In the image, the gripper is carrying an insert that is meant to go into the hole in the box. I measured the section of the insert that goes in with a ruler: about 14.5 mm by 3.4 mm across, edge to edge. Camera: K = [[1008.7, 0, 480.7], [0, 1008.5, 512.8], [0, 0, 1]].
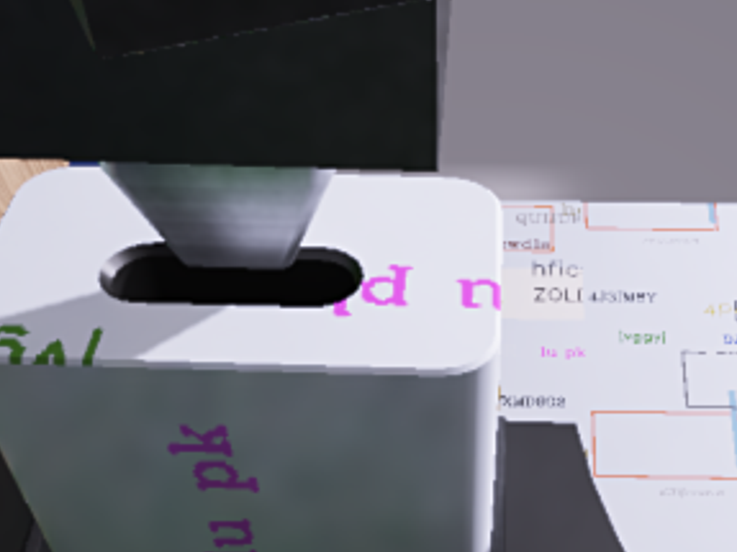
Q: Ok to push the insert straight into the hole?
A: Yes. It's lined up and straight, so slide it straight in.
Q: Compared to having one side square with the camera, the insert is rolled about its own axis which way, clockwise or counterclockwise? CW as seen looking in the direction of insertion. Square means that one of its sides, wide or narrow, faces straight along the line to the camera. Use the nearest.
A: Clockwise
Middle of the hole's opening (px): x=232, y=274
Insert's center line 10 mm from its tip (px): x=210, y=119
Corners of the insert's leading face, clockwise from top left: x=185, y=249, x=294, y=253, x=290, y=268, x=180, y=265
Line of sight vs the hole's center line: 53°
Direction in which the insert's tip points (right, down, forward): [-0.02, 0.63, 0.78]
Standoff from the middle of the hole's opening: 1.0 mm
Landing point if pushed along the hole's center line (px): x=240, y=271
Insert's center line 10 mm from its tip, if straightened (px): x=210, y=119
